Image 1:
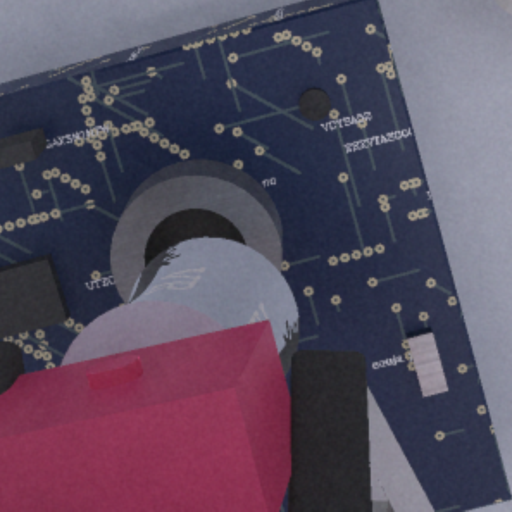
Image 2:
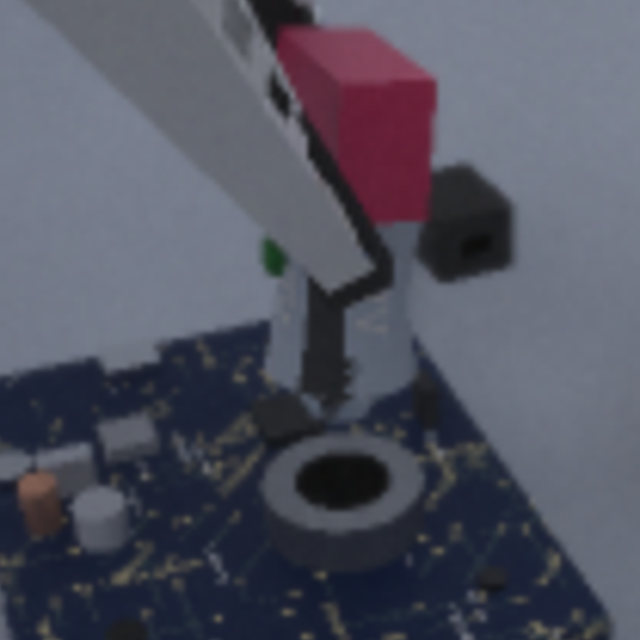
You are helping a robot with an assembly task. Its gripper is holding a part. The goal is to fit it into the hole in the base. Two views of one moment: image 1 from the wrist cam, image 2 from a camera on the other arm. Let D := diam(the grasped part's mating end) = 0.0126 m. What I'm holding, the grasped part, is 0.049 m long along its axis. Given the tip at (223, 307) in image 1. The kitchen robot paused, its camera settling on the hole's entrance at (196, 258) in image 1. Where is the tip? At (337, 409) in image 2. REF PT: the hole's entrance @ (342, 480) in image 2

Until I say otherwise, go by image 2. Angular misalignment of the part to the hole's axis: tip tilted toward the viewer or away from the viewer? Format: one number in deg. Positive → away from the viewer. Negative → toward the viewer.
-8

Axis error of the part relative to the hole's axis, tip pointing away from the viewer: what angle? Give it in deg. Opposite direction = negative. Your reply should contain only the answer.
-8

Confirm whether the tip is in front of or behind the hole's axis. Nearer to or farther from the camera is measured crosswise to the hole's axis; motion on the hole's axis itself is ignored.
in front

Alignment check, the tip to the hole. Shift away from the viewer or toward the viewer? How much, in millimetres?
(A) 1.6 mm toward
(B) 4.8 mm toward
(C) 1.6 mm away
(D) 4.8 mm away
D

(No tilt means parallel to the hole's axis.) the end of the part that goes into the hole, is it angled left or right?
left
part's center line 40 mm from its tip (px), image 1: (132, 445)
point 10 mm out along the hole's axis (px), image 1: (189, 287)
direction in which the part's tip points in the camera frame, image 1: [0.14, -0.04, 0.99]
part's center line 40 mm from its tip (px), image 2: (351, 122)
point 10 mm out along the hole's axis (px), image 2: (339, 424)
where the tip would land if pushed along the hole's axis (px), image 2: (343, 500)
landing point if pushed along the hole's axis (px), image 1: (231, 259)

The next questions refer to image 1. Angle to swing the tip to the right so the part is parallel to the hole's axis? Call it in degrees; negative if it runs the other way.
-9

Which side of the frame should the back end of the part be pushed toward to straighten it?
Right
